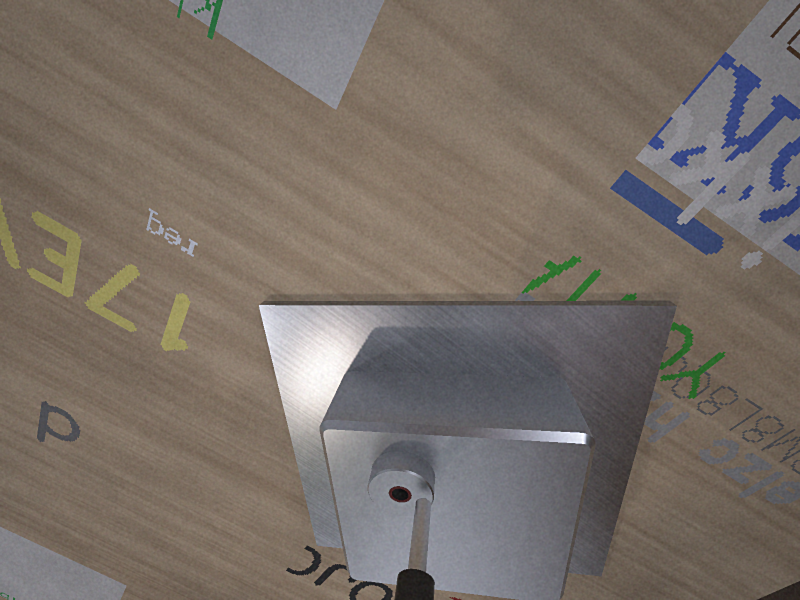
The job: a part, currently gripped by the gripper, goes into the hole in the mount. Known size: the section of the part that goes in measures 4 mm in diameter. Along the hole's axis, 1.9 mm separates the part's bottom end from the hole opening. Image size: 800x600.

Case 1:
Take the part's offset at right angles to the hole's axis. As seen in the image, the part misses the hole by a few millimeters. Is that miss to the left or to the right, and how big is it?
To the right, 6.3 mm
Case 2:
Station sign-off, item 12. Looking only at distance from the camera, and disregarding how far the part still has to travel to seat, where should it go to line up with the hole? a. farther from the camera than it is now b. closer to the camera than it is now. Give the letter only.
a
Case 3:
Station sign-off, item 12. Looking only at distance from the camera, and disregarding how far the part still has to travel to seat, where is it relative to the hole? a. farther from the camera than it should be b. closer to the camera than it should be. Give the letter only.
b
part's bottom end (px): (423, 501)
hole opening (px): (400, 494)
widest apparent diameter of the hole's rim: 17 px
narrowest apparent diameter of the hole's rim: 11 px
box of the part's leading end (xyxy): [418, 497, 429, 505]
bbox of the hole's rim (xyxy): [391, 488, 408, 500]
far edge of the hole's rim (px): (399, 500)
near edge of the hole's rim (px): (400, 488)
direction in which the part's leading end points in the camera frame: [0.15, -0.40, 0.90]
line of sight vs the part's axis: 54°
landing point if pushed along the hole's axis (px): (424, 494)
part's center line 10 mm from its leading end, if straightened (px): (420, 541)
